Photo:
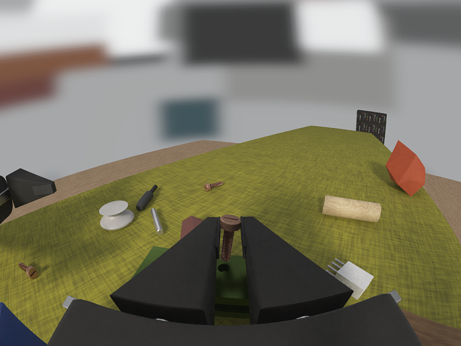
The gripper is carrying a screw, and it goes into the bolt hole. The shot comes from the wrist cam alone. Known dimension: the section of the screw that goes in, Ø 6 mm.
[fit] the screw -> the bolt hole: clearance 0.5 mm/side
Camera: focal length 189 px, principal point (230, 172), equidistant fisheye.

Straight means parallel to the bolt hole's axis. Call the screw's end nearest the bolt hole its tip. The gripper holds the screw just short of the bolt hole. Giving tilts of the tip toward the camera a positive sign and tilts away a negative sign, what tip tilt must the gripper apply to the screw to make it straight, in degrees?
-6°
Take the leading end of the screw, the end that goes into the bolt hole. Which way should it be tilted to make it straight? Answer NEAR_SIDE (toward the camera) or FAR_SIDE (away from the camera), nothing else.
FAR_SIDE
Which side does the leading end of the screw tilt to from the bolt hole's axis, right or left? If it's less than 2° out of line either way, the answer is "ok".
left
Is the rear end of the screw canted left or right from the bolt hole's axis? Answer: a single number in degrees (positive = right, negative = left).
+9
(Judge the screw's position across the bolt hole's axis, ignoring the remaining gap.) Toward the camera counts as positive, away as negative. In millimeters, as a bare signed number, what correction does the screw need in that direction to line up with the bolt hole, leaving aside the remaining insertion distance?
5
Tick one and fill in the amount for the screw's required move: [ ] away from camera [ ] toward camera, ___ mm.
Toward camera, 5 mm
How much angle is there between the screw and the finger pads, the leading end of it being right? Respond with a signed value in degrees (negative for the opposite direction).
-8
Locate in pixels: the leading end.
(225, 258)
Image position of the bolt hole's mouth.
(223, 267)
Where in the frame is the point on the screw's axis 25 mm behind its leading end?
(230, 222)
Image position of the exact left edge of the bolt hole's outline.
(217, 268)
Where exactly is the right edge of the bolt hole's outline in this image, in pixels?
(229, 267)
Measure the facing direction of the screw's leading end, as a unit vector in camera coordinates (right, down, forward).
[-0.12, 0.97, 0.21]
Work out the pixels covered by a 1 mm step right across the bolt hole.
1.7
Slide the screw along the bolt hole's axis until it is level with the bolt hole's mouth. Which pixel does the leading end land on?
(225, 262)
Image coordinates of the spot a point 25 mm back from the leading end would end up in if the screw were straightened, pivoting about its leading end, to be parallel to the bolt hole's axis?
(223, 225)
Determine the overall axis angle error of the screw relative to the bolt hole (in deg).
11°
